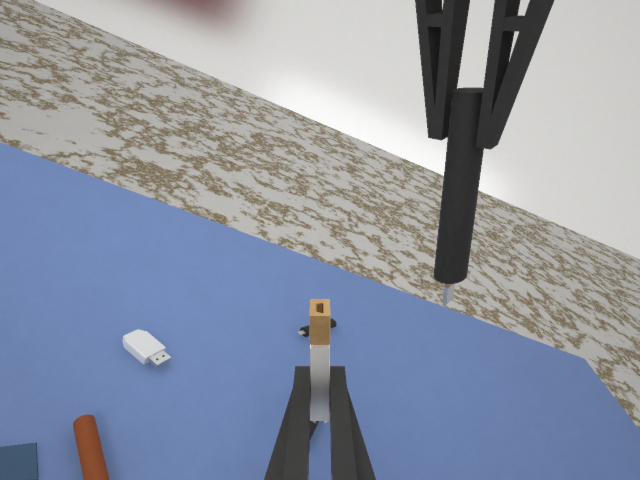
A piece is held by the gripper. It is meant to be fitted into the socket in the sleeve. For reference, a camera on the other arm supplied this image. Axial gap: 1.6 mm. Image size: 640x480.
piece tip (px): [447, 300]
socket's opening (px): [320, 307]
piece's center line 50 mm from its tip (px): [470, 102]
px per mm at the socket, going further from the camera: 2.1
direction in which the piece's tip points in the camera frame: [0.00, 0.92, 0.40]
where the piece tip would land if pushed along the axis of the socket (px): [446, 306]

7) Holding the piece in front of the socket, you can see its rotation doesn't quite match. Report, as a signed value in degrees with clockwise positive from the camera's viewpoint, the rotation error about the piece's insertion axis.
+37 degrees

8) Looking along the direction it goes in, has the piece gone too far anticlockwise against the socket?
No

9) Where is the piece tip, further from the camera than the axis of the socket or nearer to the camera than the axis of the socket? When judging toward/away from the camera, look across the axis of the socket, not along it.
further

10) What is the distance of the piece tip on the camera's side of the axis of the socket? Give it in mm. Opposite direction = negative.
-5.3

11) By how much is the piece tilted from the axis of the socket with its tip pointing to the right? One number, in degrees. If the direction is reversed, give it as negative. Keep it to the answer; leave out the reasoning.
0

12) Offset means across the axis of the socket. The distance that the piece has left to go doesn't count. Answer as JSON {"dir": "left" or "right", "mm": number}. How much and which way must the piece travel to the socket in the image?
{"dir": "left", "mm": 32.5}

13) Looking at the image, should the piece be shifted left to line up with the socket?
Yes
